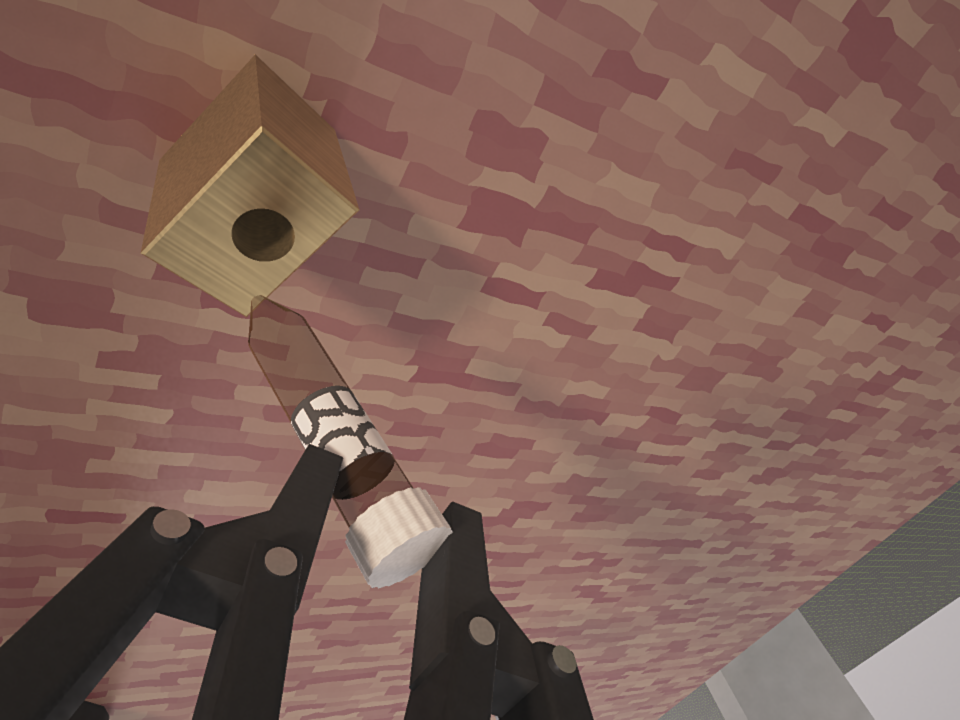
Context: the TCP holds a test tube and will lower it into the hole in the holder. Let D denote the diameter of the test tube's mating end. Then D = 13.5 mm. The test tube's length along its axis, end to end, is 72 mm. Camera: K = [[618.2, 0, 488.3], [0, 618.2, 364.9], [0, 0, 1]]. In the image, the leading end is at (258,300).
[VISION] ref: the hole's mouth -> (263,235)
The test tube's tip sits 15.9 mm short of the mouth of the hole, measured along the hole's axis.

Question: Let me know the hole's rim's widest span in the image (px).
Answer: 64 px
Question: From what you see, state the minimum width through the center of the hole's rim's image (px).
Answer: 52 px
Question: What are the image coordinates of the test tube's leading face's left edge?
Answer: (251,302)
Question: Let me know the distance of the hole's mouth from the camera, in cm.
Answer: 16.3 cm
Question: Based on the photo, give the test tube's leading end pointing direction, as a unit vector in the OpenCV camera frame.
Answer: [-0.55, -0.68, 0.49]
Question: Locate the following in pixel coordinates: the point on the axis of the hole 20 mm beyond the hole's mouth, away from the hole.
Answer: (266,281)
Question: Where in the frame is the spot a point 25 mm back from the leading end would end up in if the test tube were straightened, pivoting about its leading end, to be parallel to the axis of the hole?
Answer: (262,371)
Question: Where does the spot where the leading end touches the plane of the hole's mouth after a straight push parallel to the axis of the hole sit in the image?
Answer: (256,264)
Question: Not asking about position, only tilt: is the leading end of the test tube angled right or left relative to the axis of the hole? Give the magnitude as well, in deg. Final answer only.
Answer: left, 19 deg
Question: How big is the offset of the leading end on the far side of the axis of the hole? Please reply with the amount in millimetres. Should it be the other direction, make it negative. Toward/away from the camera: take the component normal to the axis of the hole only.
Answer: 8.0
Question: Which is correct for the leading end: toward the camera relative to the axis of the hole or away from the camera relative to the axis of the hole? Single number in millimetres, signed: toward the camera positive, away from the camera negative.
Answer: -8.0
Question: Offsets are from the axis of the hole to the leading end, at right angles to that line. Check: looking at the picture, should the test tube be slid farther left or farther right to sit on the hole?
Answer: Farther right
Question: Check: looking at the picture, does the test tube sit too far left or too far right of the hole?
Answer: Too far left
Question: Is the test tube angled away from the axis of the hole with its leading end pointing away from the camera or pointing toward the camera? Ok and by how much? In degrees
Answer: toward, 7 deg
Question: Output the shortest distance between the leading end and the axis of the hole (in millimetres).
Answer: 8.3 mm
